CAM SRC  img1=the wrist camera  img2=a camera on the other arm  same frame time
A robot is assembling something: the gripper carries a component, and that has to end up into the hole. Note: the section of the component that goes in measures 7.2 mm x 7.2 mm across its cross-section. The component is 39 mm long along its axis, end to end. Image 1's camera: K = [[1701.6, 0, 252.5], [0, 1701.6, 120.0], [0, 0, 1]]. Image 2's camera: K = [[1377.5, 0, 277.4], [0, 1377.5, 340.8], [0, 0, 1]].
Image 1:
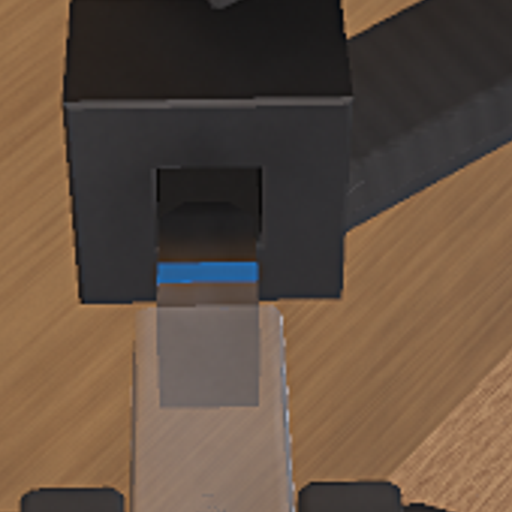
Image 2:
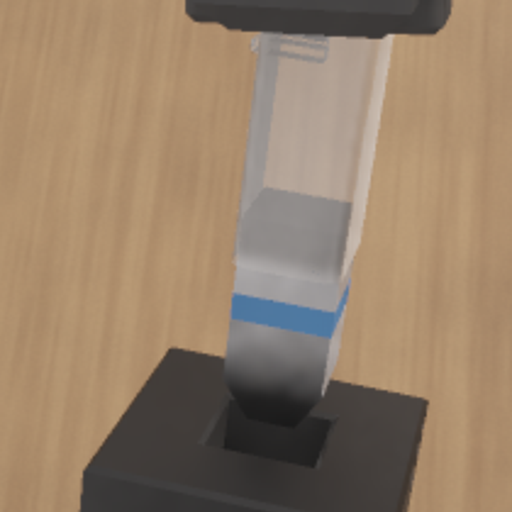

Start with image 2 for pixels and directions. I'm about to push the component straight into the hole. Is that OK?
Yes. It's lined up and straight, so push it straight in.

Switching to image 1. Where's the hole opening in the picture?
(209, 209)

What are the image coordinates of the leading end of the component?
(206, 218)

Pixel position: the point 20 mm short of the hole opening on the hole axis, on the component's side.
(213, 407)

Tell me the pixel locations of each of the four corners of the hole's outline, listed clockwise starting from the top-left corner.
(155, 171), (262, 169), (261, 245), (159, 247)

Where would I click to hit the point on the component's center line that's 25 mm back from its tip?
(210, 477)

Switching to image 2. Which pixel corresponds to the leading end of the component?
(275, 413)

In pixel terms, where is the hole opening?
(270, 428)

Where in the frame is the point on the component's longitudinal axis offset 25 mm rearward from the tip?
(322, 82)

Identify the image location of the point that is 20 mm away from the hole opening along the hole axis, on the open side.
(307, 171)

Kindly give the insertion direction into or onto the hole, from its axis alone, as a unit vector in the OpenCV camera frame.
[-0.13, 0.90, 0.41]

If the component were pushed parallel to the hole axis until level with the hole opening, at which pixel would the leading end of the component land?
(273, 427)

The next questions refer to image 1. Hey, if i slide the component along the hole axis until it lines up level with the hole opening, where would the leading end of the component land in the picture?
(206, 208)
